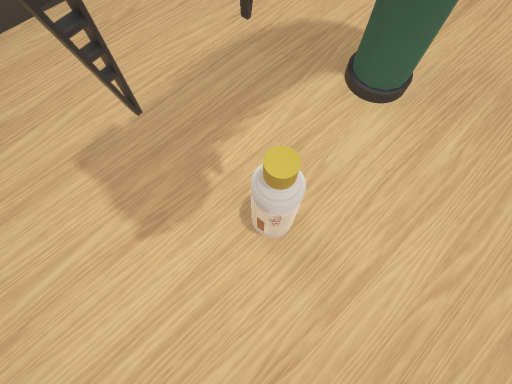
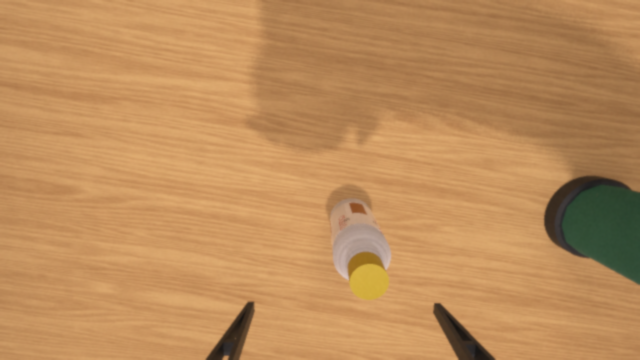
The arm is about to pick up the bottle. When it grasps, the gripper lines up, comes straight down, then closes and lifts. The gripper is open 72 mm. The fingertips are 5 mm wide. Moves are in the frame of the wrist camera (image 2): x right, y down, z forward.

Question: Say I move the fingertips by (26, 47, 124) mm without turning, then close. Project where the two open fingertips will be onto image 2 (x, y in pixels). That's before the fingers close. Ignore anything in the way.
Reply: (319, 302) and (409, 303)

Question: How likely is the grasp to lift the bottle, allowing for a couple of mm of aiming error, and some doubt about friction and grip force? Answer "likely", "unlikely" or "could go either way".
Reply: unlikely

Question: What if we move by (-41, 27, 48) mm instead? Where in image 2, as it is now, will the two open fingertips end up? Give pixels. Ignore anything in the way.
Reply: (198, 321) and (328, 322)

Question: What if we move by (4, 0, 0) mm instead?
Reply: (264, 306) and (443, 307)

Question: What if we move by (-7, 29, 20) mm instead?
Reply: (249, 350) and (403, 351)

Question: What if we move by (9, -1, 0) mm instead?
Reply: (276, 304) and (455, 306)
